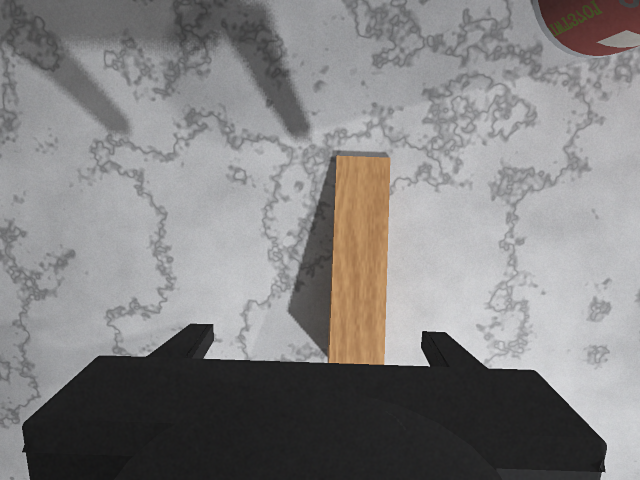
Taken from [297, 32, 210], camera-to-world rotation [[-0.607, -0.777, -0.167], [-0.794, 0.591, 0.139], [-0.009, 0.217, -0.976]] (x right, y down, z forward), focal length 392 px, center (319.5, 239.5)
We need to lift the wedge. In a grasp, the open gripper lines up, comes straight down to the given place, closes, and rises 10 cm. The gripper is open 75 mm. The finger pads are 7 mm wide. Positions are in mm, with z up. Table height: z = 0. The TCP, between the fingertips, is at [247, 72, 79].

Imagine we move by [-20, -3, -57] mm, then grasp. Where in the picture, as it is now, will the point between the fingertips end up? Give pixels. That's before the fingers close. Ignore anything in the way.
[348, 310]

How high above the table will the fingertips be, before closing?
21 mm

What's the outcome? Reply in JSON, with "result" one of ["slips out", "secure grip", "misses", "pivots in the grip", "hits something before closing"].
{"result": "secure grip"}

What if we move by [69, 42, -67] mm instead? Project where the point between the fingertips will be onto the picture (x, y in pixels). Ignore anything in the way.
[171, 222]

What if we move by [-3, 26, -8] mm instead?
[270, 368]

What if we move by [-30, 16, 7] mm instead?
[332, 430]

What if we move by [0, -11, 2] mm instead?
[342, 320]
